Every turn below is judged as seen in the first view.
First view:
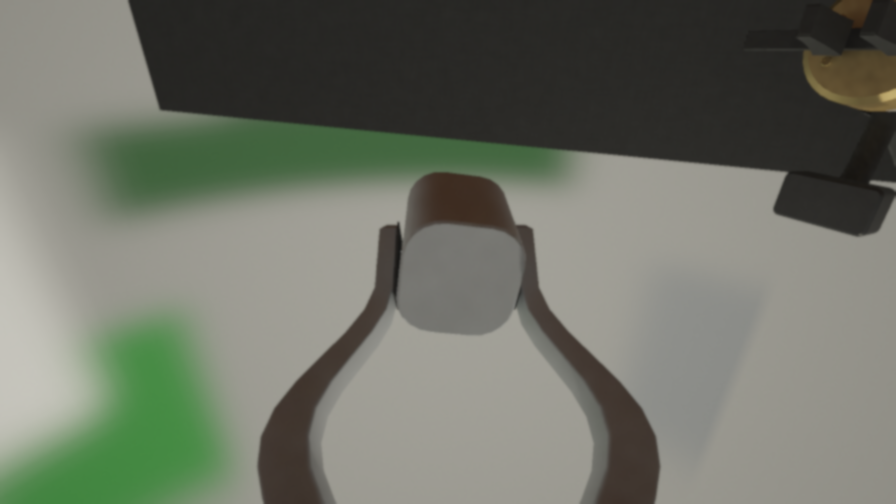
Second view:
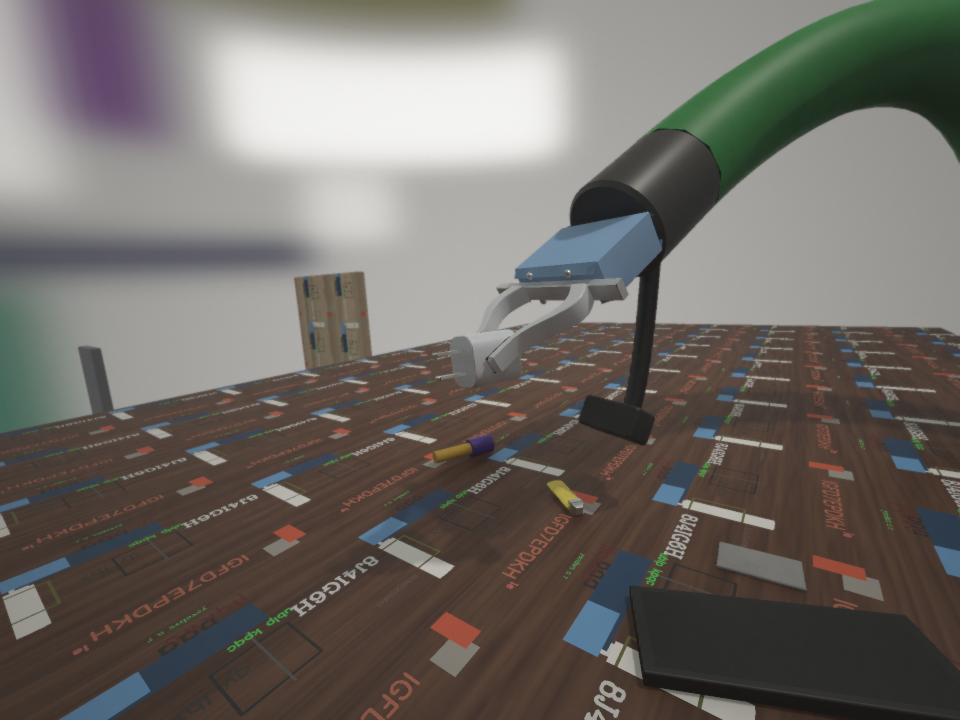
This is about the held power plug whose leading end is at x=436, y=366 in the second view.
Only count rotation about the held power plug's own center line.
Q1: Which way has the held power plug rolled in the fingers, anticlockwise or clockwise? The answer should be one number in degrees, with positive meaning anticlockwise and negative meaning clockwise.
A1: -8
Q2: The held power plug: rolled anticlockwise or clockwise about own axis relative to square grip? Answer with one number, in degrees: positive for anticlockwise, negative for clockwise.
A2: -8
